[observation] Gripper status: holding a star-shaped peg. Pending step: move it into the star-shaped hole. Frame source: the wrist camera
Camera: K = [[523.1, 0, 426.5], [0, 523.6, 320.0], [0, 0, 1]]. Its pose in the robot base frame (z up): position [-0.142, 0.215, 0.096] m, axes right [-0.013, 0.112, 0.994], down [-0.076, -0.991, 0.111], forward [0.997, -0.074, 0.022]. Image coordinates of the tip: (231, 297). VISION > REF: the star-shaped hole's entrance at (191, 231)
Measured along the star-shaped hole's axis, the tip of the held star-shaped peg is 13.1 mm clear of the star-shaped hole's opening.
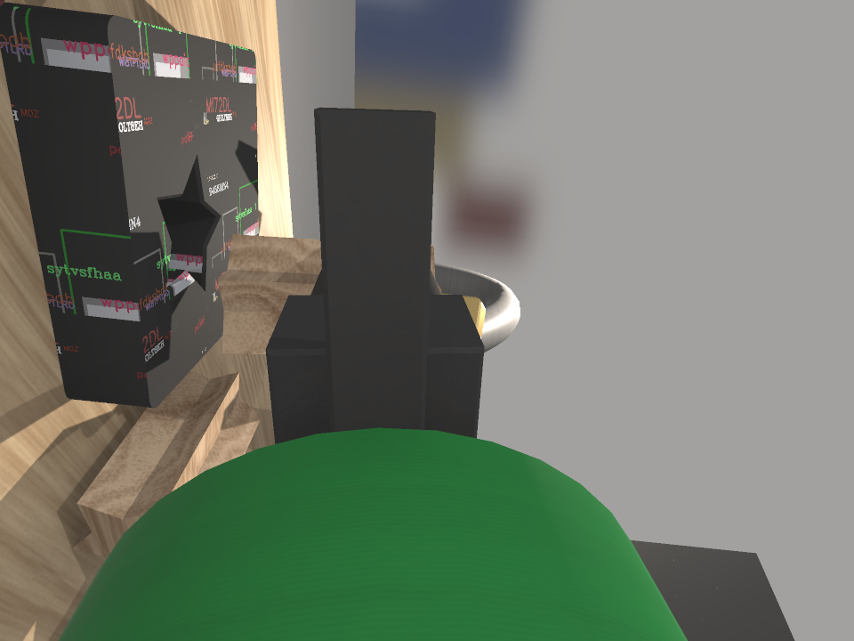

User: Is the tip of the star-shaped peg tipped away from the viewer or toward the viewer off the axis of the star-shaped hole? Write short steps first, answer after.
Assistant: Tip at (231, 297)
10 mm back along its center line: (264, 298)
If it were straight, that would be at (262, 300)
The difference has a component of 1.3 px away from the viewer
At about 0.93 px/mm, that's 1.3 / 0.93 = 1.4 mm
Its tail end leans asin(1.4 / 10) = 8° that way, so its tip points toward the viewer
=> toward
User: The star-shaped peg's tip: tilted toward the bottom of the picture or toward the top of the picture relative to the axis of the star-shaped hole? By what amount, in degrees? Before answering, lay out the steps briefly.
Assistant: Tip at (231, 297)
10 mm back along its center line: (264, 298)
If it were straight, that would be at (262, 300)
The difference has a component of 2.0 px toward the top of the picture
At about 3.13 px/mm, that's 2.0 / 3.13 = 0.6 mm
Its tail end leans asin(0.6 / 10) = 3° that way, so its tip points toward the bottom of the picture
=> down, 3°
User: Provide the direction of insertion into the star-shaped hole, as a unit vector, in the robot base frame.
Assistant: [0.00, 0.00, -1.00]
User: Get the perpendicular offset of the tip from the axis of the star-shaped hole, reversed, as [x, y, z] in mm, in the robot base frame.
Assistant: [-2.2, 19.0, 0.0]
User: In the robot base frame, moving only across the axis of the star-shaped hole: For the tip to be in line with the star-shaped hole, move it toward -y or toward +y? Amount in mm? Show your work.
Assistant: Move toward the bottom of the picture ≈ -19.0 mm, along [-0.02, -1.00, 0.00]
Move away from the viewer ≈ -2.5 mm, along [1.00, -0.02, 0.00]
y: -19.0 × -1.0 + -2.5 × -0.02 = 19.0 mm
=> +y, 19.0 mm
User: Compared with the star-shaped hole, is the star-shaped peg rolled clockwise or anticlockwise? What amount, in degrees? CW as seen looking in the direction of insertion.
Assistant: 0°
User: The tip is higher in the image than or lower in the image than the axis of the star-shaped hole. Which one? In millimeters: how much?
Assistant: lower, 19.0 mm
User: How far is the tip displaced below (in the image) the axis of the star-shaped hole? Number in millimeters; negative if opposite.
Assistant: +19.0
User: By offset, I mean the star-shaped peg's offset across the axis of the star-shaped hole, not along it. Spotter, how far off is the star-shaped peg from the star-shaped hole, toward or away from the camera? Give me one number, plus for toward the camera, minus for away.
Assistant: -2.5 mm
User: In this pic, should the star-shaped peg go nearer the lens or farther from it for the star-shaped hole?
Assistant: Nearer
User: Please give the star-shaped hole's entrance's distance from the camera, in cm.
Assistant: 18.0 cm
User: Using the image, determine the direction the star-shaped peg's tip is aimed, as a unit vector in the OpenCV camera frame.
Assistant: [-0.99, -0.04, -0.16]
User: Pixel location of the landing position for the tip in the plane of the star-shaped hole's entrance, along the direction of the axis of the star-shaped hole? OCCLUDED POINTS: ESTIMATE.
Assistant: (189, 292)
